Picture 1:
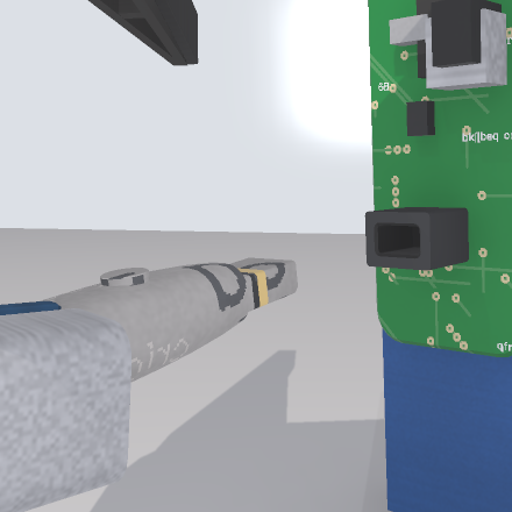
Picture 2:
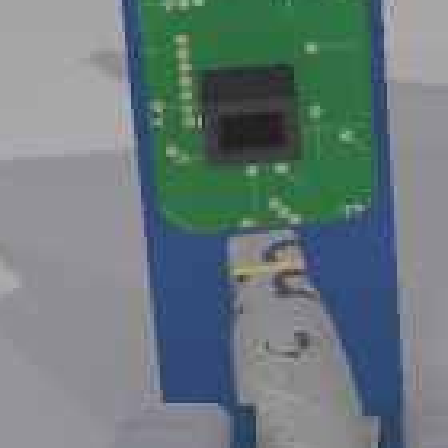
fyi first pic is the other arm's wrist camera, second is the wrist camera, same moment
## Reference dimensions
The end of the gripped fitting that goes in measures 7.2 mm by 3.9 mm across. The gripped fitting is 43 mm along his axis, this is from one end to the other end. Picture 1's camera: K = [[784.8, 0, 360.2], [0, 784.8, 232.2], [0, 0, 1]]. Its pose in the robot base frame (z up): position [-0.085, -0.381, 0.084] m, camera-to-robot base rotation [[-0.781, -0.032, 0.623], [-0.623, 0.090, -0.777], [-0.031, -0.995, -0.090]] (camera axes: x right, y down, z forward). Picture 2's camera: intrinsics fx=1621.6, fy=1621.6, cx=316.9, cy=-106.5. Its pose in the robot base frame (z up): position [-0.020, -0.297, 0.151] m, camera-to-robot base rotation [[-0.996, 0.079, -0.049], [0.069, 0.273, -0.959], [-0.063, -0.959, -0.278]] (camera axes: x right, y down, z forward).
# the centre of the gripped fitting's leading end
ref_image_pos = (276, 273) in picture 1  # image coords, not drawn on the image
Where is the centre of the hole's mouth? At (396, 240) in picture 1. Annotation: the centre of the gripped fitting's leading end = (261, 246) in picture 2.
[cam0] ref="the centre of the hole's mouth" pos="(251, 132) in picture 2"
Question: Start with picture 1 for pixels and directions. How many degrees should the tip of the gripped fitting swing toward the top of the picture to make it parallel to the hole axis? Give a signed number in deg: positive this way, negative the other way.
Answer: -6
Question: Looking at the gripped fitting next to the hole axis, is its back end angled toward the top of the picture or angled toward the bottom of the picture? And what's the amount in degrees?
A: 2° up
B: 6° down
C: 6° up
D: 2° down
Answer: B
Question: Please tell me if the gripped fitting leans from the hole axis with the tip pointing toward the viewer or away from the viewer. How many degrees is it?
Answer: Away, 4°
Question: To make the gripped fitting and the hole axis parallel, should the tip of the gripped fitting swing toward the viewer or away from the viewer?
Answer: Toward
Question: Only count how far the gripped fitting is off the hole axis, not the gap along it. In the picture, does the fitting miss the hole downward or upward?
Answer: It misses downward in the picture.
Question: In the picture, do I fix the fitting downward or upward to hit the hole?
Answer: Fix it upward in the picture.
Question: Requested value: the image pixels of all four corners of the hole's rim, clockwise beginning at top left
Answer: (376, 225), (418, 226), (418, 256), (376, 253)
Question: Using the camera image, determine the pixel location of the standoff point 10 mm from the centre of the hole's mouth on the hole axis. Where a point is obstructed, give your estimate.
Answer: (352, 247)
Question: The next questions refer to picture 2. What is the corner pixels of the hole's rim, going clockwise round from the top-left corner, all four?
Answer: (218, 119), (281, 113), (284, 146), (221, 151)
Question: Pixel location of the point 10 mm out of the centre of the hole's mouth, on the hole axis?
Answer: (254, 170)
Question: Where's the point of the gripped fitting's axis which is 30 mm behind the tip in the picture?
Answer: (307, 443)
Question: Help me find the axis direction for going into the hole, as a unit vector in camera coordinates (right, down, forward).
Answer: [-0.07, -0.27, 0.96]
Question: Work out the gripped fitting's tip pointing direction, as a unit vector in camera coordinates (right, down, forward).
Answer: [-0.16, -0.36, 0.92]
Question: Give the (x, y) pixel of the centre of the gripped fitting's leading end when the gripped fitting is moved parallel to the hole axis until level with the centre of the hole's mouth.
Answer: (253, 144)
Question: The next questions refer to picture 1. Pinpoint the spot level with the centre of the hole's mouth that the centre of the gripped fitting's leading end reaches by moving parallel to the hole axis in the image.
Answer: (398, 250)
